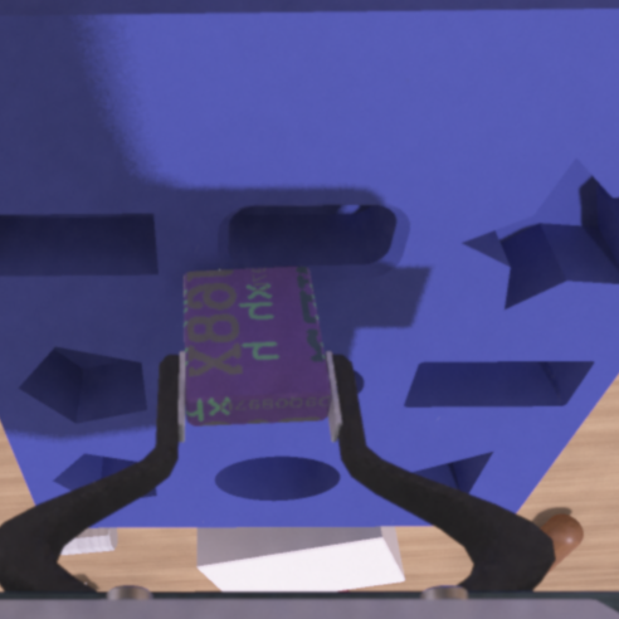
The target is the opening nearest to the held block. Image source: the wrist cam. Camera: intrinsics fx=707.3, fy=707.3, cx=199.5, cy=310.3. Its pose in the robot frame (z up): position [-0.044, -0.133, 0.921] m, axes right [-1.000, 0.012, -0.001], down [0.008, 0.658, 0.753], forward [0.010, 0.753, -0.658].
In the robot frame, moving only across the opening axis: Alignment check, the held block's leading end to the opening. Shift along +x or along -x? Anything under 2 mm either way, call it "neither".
-x

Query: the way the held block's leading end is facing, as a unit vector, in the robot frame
[0.03, 0.00, -1.00]

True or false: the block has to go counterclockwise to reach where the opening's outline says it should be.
False.

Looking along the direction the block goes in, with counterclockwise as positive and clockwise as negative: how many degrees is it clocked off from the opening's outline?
2°

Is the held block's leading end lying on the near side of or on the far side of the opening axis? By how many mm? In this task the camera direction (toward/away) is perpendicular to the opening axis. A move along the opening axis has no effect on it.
8 mm to the far side

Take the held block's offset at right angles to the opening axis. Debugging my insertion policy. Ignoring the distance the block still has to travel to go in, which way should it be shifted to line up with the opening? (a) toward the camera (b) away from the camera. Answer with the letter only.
a

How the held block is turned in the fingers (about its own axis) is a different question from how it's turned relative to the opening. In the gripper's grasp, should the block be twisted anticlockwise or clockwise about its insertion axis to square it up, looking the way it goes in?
Clockwise

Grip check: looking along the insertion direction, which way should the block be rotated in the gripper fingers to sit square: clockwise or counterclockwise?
Clockwise
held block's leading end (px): (246, 282)
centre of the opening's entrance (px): (311, 244)
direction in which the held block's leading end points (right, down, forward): [-0.03, -0.75, 0.66]

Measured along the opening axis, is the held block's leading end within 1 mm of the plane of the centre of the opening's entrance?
yes
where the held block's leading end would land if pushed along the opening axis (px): (246, 280)
